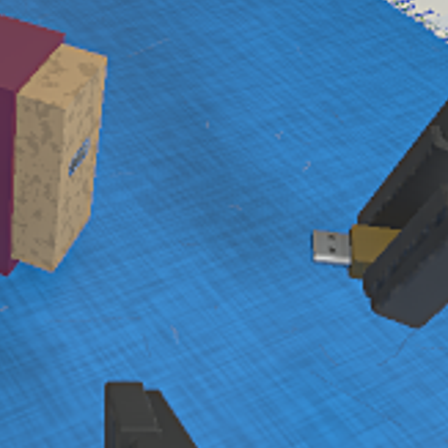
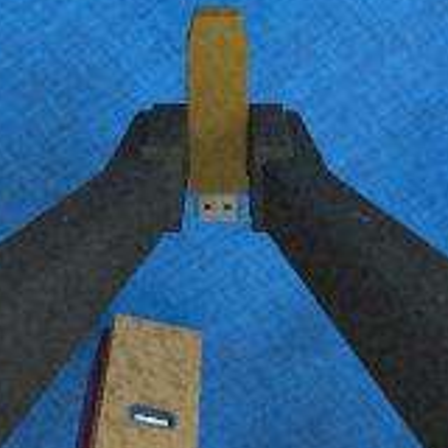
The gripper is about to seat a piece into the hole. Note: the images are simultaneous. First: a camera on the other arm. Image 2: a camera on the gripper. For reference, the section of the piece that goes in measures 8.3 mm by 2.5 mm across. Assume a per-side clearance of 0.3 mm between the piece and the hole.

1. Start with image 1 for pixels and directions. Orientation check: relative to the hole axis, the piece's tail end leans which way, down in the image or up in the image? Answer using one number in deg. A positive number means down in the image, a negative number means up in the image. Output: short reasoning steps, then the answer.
Tip at (312, 246)
10 mm back along its center line: (365, 252)
If it were straight, that would be at (364, 263)
The difference has a component of 10.4 px up in the image
At about 5.27 px/mm, that's 10.4 / 5.27 = 2.0 mm
Its tail end leans asin(2.0 / 10) = 12° that way, so its tip points down in the image
=> -12
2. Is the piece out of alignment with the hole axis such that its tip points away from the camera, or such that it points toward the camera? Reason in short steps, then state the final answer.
If it were straight, the piece would be seen about 88° from end-on
It's seen about 100° from end-on
Its tail end leans 100 - 88 = 12° away from the camera, so its tip points toward the camera
=> toward
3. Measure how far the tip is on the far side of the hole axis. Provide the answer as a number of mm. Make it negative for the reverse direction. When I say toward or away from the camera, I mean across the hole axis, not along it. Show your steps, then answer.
Image 1: tip at (312, 246), hole at (79, 156)
Image 2: tip at (217, 217), hole at (152, 416)
Let g be the gap along the axis, d the offset away from image 1's camera, and s the offset downward in image 1
s ≈ 2.2 mm
In image 1 it looks 48.0 mm out along the axis: 0.96 g + 0.28 d = 48.0
In image 2 it looks -1.3 mm across the axis (right is positive): -0.88 d + 0.48 s = -1.3
Solving: g = 49.2 mm, d = 2.7 mm
=> 2.7
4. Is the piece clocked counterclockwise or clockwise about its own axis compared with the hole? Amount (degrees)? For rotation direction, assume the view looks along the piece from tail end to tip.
counterclockwise, 1°
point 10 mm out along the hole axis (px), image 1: (124, 171)
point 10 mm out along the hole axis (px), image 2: (165, 382)
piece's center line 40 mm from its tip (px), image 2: (217, 23)
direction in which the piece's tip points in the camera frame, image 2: [0.00, 0.90, 0.44]
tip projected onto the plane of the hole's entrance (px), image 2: (151, 402)
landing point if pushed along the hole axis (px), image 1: (79, 167)
